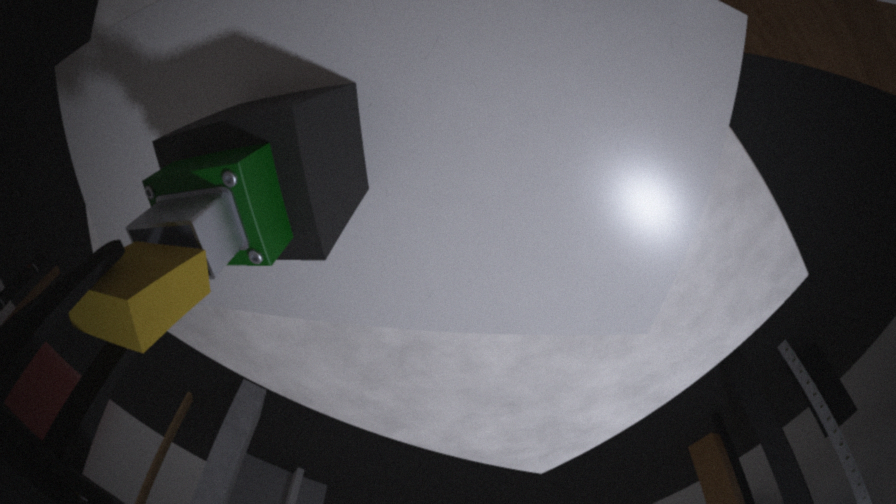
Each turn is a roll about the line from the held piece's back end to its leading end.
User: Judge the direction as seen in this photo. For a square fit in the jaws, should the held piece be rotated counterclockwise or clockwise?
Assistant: counterclockwise
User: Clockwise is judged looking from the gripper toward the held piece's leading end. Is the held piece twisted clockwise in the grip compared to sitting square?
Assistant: yes
